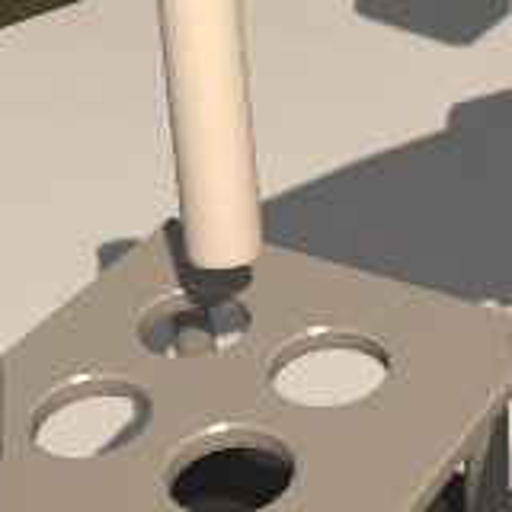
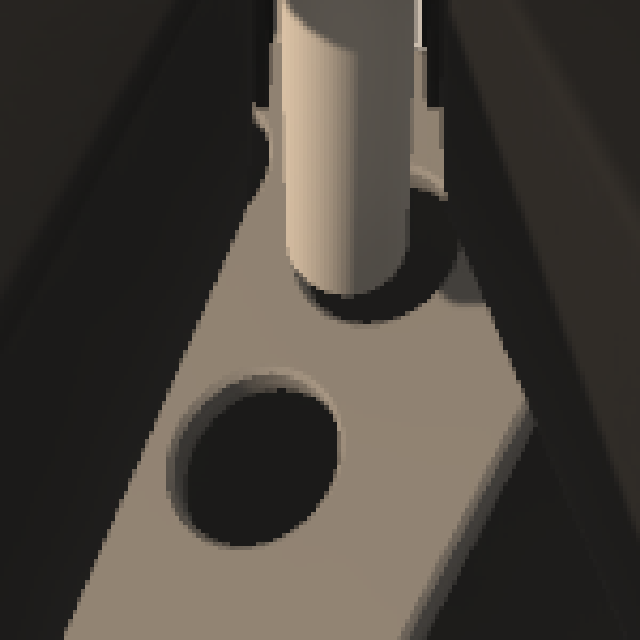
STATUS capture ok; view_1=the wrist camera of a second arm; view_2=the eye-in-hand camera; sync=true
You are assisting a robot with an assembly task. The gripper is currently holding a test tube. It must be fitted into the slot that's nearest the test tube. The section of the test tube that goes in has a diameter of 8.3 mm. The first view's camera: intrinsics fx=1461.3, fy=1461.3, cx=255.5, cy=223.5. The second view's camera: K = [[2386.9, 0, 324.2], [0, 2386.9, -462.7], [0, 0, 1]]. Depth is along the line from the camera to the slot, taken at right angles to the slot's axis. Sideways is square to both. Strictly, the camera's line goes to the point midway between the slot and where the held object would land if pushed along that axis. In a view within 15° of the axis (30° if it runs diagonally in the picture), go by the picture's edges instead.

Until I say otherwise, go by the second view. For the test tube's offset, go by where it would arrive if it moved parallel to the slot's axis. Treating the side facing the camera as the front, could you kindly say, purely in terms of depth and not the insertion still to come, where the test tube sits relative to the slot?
In front of it

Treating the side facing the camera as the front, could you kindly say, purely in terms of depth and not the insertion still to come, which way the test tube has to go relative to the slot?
Toward the back

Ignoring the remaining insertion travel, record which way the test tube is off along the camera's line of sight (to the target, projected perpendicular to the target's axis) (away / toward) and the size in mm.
Toward, 4 mm

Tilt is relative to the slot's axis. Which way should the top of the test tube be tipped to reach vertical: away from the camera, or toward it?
away

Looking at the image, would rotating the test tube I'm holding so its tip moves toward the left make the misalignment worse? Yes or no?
Yes

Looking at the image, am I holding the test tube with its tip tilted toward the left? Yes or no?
Yes
